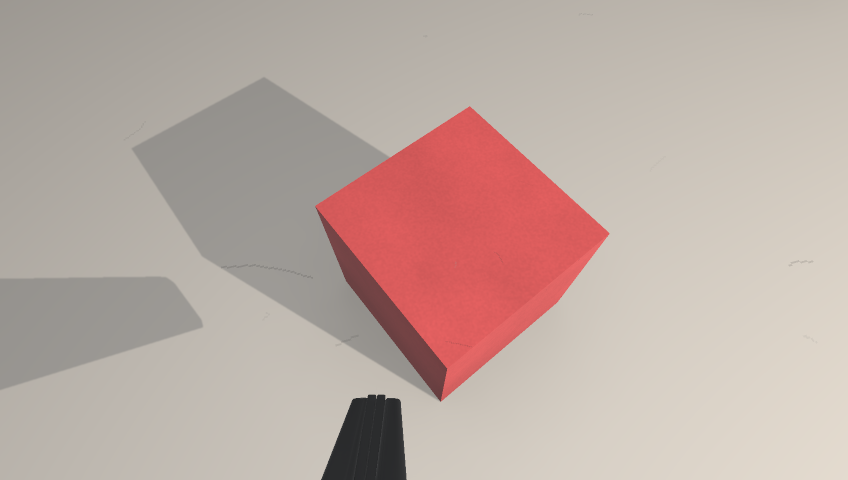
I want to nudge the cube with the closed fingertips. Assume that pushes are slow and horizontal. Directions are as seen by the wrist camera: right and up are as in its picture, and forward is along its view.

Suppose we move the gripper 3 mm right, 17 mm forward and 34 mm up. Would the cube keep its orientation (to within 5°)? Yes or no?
No

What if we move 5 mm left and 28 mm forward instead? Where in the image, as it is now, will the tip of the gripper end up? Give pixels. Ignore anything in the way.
(369, 379)
